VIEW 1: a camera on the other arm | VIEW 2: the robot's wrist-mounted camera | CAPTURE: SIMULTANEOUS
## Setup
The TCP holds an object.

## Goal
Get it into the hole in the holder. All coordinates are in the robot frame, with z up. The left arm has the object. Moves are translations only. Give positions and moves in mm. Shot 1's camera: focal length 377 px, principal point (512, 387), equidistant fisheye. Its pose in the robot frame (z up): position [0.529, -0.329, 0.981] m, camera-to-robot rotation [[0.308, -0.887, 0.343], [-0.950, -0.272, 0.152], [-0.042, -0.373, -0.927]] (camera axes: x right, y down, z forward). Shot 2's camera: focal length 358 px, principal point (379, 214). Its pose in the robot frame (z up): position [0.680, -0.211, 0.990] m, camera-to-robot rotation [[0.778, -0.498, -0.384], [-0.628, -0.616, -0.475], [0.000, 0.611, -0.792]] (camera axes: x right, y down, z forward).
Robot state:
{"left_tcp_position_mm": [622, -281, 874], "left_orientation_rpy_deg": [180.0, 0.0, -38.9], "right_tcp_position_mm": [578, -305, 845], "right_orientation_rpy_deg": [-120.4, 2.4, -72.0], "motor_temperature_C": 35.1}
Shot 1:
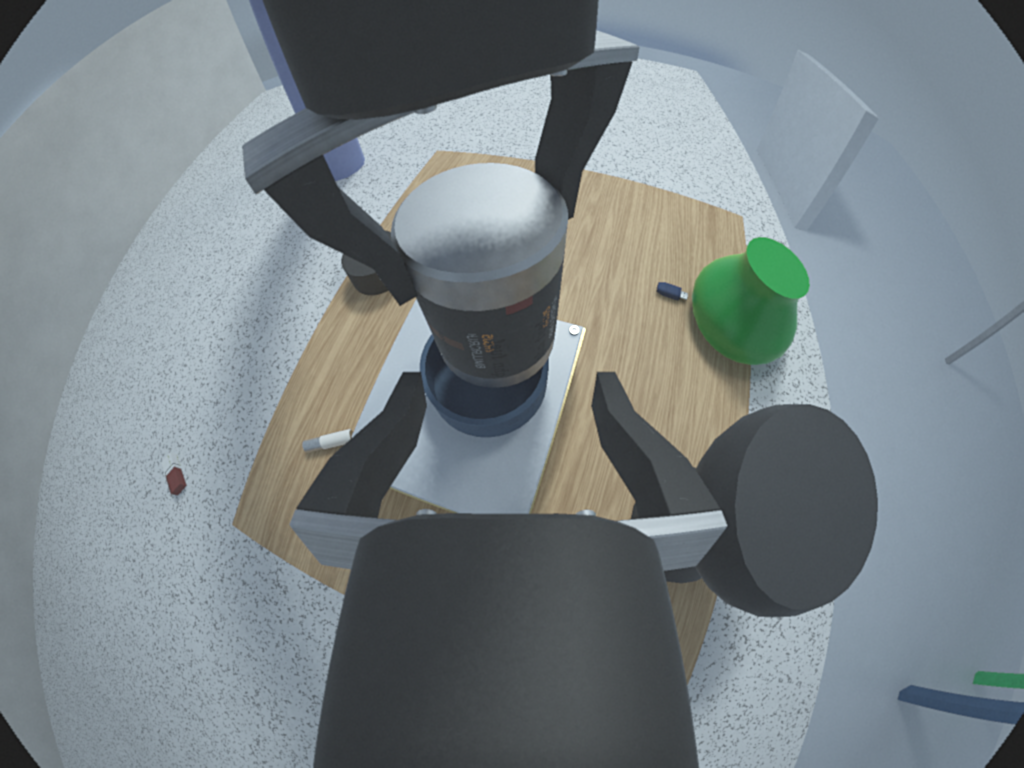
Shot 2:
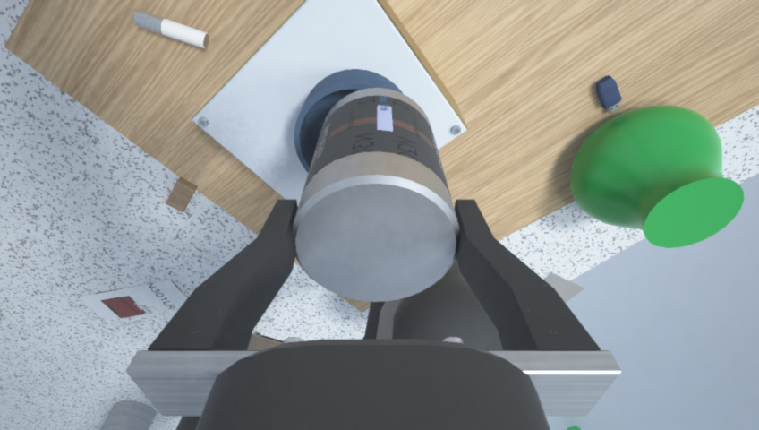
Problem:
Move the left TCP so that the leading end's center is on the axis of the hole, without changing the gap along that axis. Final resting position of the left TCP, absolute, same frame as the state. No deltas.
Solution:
[608, -277, 874]
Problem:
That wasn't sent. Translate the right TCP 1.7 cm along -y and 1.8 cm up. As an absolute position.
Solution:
[578, -322, 863]
